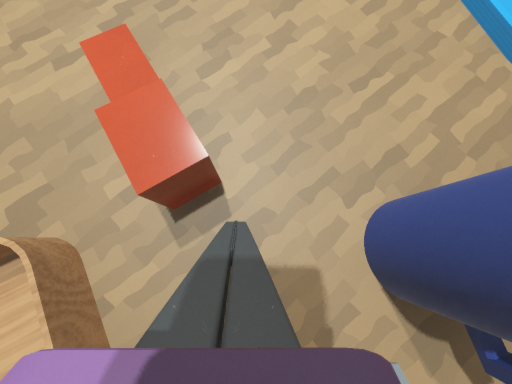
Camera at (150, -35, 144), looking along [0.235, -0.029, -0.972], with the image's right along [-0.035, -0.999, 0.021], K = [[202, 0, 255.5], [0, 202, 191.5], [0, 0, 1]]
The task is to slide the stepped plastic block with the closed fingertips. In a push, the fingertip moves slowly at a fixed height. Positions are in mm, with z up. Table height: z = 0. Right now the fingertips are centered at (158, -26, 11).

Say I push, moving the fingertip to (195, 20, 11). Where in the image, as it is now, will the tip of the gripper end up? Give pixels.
(167, 175)

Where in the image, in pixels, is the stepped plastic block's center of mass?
(154, 125)

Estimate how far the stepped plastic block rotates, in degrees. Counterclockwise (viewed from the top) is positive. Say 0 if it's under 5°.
-9
